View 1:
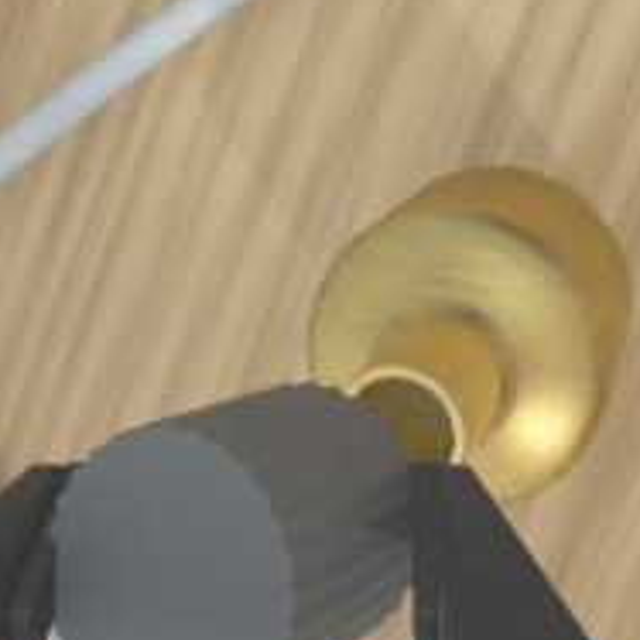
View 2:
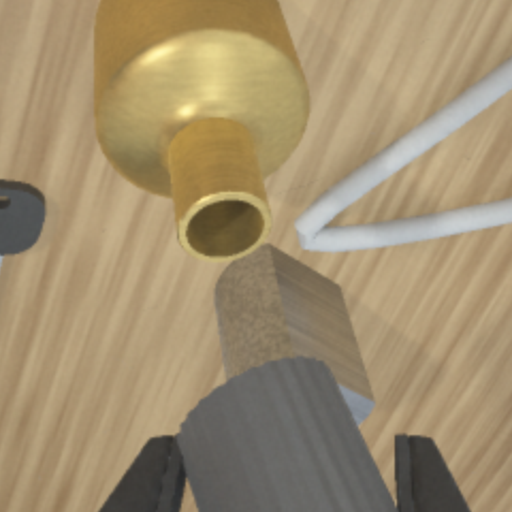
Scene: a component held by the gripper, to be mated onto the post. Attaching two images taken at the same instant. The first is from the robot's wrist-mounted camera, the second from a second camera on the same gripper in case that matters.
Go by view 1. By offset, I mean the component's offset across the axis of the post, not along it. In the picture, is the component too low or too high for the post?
It's too high in the picture.

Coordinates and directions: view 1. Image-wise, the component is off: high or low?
High

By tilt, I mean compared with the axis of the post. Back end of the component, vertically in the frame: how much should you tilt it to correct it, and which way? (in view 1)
8°, down
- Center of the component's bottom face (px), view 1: (311, 511)
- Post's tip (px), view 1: (398, 434)
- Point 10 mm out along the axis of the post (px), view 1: (373, 467)
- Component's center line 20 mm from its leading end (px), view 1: (181, 571)
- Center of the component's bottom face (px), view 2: (256, 409)
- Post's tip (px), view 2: (225, 229)
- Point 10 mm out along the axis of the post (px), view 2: (233, 275)
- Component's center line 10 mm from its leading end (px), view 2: (284, 479)
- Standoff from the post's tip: 31 mm
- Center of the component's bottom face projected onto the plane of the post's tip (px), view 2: (227, 244)
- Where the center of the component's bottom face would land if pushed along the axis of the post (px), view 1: (397, 401)

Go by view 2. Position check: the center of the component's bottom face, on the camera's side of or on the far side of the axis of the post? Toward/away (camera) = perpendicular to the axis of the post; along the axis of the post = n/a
Far side
